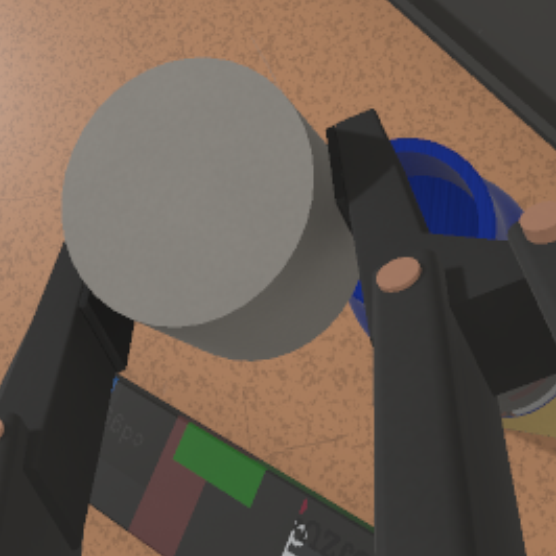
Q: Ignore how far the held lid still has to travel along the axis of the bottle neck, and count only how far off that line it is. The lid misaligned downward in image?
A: Yes
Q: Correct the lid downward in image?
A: No
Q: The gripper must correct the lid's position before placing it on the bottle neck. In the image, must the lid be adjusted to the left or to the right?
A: To the right
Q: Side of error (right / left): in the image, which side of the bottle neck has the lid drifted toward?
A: Left
